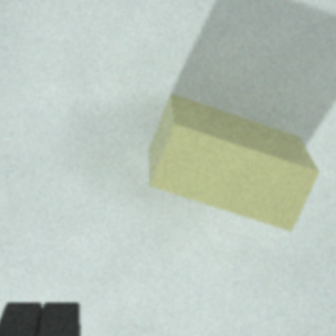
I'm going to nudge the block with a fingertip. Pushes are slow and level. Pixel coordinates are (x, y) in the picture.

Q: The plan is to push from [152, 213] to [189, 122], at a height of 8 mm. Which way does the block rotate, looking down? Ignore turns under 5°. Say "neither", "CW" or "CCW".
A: CW
